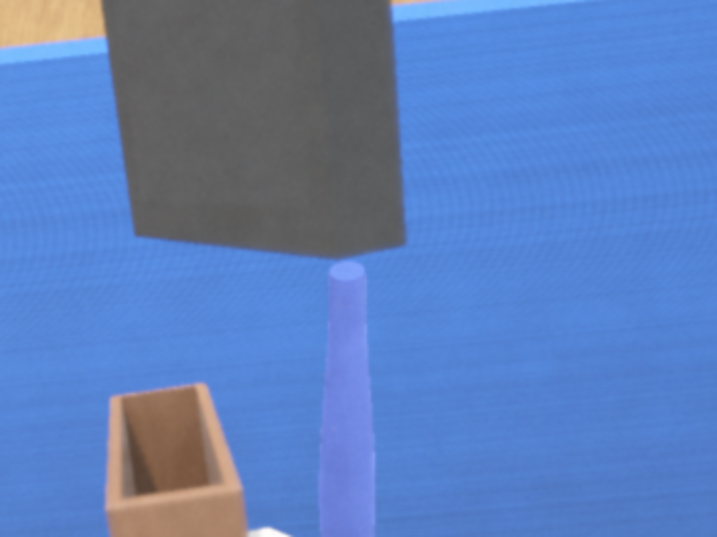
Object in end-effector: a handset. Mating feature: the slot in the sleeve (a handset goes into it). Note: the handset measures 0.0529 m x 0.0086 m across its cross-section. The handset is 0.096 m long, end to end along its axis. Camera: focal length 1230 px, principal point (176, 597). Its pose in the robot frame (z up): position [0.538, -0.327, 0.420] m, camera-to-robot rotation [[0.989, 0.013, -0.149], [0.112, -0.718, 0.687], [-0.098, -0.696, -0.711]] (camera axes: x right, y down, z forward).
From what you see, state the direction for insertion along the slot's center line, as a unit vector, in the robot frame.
[0.10, -0.41, -0.91]
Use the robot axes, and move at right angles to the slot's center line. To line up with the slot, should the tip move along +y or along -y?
-y
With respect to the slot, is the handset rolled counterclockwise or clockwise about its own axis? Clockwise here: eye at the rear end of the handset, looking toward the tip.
counterclockwise
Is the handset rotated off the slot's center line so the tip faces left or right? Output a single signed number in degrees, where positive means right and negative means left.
0
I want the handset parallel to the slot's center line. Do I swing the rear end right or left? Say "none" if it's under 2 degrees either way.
none
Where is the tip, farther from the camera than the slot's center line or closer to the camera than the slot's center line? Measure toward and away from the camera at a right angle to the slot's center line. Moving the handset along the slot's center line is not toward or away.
farther
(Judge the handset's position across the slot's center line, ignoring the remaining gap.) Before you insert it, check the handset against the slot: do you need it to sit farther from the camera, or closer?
Closer
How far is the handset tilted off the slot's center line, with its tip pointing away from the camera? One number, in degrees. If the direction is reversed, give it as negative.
2
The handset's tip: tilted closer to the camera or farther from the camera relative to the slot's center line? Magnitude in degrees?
farther, 2 degrees
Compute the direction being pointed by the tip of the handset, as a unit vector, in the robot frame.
[0.09, -0.38, -0.92]
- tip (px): (251, 240)
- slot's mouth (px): (164, 433)
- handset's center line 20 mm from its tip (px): (232, 64)
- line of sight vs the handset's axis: 83 degrees
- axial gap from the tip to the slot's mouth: 21.2 mm
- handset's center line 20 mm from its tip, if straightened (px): (231, 64)
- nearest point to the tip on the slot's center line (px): (139, 260)
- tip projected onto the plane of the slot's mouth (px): (270, 410)
